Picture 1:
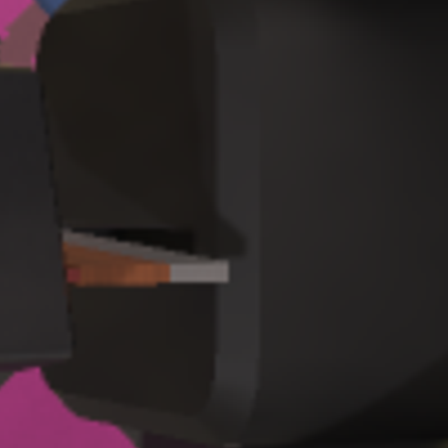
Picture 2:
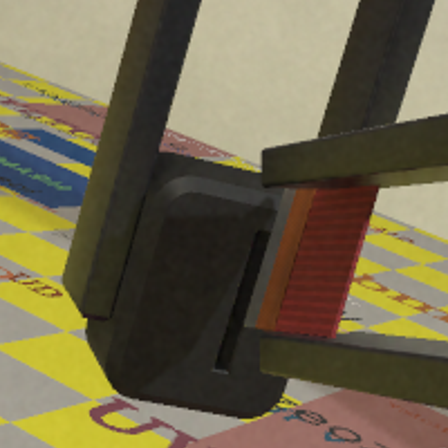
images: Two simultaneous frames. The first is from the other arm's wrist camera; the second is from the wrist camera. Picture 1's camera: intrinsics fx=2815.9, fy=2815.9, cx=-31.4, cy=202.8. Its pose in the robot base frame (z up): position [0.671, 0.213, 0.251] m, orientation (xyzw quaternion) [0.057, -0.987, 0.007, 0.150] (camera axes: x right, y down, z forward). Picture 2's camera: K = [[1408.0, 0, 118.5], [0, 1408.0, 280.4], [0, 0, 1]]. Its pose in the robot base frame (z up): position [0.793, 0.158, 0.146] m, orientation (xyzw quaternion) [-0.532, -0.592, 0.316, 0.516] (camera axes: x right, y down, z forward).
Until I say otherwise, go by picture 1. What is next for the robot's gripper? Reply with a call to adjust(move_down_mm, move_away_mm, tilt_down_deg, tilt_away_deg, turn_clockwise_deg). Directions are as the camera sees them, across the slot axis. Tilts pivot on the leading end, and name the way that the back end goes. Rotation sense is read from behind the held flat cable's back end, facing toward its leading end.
adjust(-0.1, 7.8, -1, 18, -7)
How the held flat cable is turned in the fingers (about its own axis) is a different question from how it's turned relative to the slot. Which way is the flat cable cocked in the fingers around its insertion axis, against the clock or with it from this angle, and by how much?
With the clock, 18°
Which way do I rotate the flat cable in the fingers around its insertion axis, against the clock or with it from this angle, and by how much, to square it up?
Against the clock, 18°
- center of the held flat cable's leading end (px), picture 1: (113, 248)
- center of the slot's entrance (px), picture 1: (124, 246)
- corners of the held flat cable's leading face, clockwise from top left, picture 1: (9, 219), (229, 262), (228, 281), (8, 236)
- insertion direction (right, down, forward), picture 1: [0.95, 0.00, 0.31]
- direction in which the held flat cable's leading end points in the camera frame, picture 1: [0.81, -0.01, 0.59]
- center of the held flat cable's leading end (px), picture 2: (267, 257)
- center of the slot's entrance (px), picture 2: (242, 302)
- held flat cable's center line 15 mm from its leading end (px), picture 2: (315, 257)
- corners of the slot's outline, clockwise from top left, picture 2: (257, 230), (271, 234), (228, 372), (214, 369)
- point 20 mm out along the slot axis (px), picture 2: (290, 355)
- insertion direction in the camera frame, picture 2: [-0.21, -0.32, 0.92]
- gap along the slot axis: 3.7 mm
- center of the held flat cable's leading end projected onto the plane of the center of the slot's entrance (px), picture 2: (259, 249)
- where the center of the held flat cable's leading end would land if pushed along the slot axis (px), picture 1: (174, 248)
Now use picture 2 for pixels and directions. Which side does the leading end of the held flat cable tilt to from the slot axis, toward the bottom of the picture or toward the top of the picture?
down
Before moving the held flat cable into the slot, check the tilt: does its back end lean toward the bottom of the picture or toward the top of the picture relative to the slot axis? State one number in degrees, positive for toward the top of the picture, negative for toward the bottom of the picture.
17
